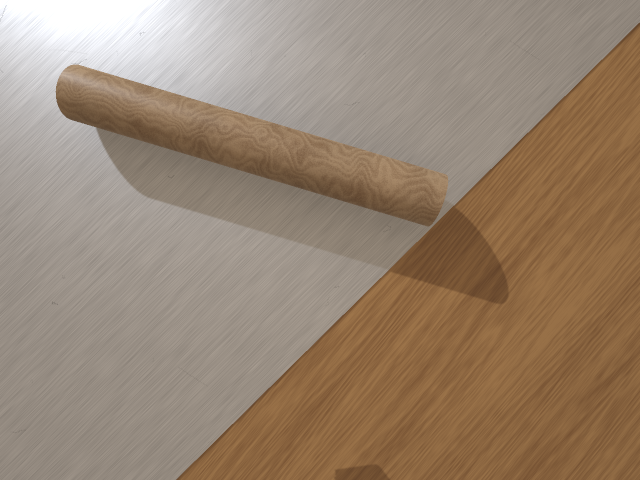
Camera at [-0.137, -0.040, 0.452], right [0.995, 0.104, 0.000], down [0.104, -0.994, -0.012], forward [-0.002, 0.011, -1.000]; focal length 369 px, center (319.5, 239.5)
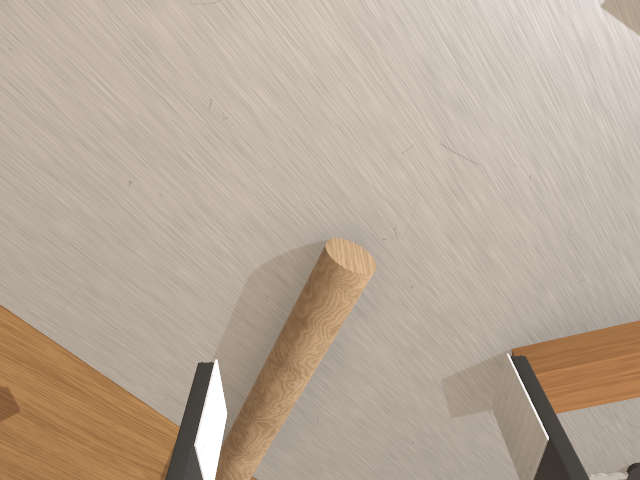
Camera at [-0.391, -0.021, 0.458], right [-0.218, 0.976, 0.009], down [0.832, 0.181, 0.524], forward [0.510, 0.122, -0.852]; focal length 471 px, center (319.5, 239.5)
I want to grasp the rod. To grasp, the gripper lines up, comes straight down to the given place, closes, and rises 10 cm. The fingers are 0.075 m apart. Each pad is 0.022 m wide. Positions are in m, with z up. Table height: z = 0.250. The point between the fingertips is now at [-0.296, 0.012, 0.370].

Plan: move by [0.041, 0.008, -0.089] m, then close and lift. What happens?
The fingers miss it, and close on air.

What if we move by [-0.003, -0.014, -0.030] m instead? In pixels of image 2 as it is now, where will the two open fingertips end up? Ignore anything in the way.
[194, 302] and [430, 297]

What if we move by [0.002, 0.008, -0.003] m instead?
[250, 388] and [517, 383]

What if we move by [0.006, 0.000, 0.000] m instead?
[220, 402] and [489, 397]

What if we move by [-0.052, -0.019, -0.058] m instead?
[211, 123] and [448, 118]

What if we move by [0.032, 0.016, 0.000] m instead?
[261, 463] and [503, 458]

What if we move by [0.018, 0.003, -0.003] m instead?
[228, 421] and [480, 416]
